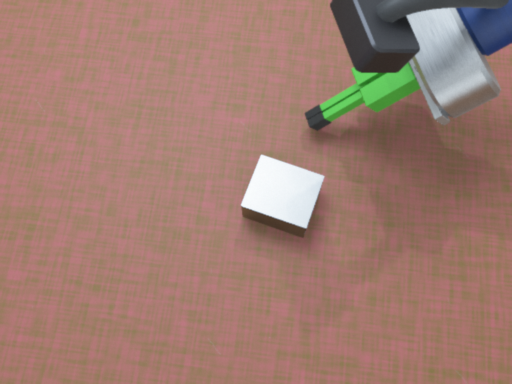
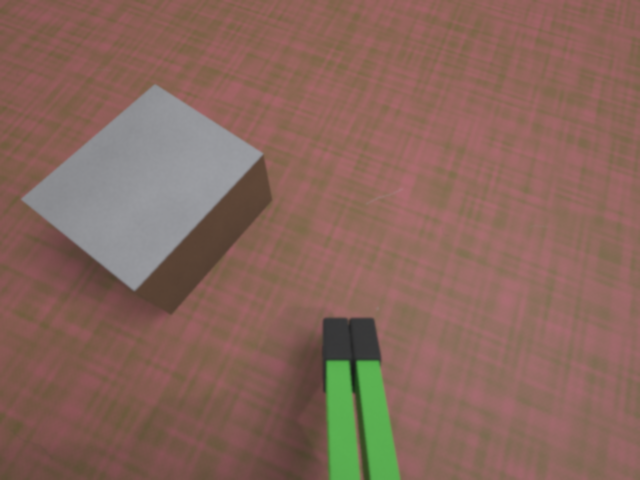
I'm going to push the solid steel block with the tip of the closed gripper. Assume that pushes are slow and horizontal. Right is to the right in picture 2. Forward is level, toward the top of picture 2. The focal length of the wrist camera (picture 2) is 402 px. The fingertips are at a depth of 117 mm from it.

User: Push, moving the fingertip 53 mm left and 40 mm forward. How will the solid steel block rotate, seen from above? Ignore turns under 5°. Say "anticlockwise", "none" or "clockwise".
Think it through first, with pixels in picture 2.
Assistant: The push goes from [347, 335] to [181, 211].
In picture 2, it goes mostly left.
The center of mass is at [163, 199]. Projected to the push's height, it's at [165, 203].
The push's line passes through the center of mass.
Pushing left, through the center of mass, slides it with almost no turn.
Answer: none

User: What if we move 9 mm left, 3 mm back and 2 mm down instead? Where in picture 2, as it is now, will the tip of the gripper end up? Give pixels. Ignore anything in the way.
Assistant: [315, 347]
